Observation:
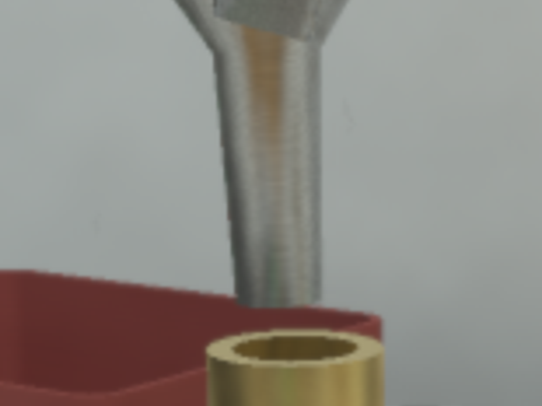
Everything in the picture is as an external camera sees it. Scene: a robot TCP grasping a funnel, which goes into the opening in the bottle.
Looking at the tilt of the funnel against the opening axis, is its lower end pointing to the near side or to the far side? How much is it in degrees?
Near side, 2°
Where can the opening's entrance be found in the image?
(295, 348)
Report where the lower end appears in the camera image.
(279, 301)
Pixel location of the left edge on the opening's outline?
(231, 349)
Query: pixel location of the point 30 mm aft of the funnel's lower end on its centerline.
(267, 68)
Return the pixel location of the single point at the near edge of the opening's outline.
(295, 361)
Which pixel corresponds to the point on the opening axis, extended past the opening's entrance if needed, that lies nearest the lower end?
(293, 303)
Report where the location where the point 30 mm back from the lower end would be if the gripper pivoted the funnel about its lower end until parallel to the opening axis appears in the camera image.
(273, 69)
